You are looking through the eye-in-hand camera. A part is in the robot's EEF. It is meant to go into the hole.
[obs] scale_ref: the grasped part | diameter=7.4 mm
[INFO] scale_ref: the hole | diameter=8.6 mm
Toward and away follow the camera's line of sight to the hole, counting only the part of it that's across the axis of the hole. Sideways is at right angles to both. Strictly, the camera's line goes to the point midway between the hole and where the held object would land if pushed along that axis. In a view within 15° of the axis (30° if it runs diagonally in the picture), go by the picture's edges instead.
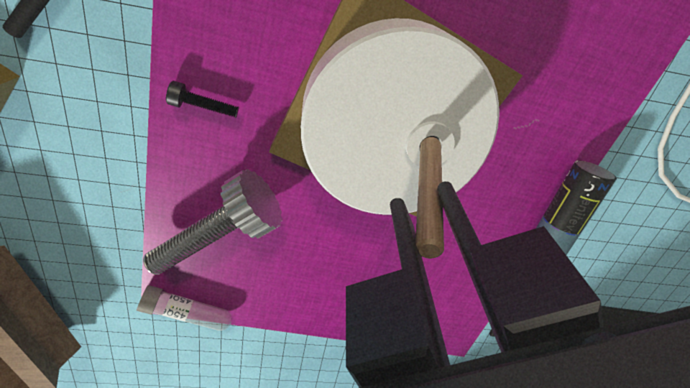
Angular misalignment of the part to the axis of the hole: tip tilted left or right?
Right

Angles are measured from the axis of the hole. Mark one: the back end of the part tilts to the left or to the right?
left

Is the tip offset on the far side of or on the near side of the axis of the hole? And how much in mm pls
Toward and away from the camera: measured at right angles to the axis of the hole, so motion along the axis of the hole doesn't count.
2 mm to the near side

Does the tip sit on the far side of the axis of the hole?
No
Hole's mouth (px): (430, 146)
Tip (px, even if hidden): (430, 144)
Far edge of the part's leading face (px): (433, 150)
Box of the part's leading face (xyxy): [423, 138, 438, 150]
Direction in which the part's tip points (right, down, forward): [0.18, -0.61, 0.77]
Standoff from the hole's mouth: 2 mm
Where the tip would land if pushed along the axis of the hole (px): (429, 142)
